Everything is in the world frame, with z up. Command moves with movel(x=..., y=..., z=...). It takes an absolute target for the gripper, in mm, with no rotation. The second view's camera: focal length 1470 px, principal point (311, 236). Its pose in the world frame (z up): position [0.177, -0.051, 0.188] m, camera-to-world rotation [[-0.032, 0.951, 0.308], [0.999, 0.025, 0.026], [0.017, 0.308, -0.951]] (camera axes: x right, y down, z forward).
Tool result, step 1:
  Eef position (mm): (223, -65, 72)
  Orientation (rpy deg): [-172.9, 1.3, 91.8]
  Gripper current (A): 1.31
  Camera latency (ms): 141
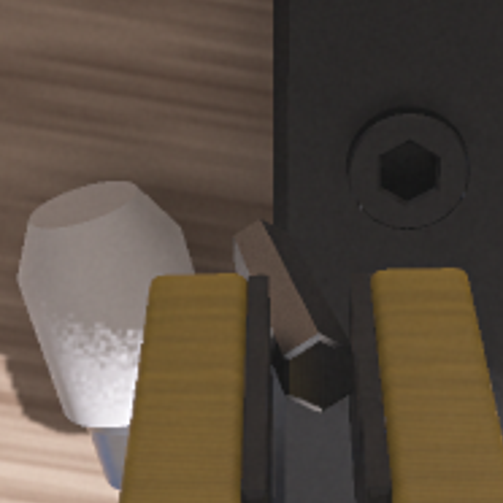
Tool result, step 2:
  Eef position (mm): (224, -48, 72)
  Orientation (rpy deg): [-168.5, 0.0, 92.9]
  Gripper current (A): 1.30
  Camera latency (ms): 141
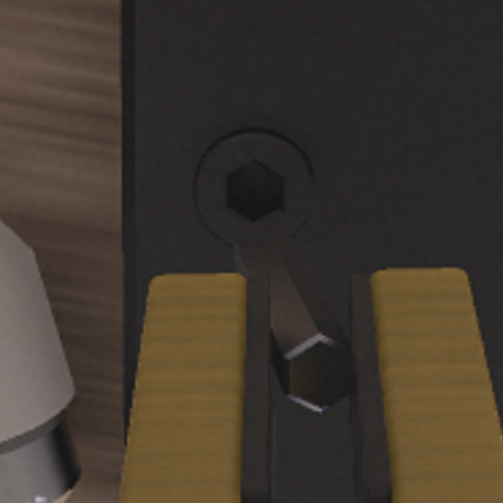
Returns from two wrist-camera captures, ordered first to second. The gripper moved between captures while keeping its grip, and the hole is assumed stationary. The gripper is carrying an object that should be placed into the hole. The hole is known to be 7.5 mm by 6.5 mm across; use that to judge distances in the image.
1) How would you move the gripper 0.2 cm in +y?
movel(x=224, y=-46, z=72)

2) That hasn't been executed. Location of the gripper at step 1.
(223, -65, 72)
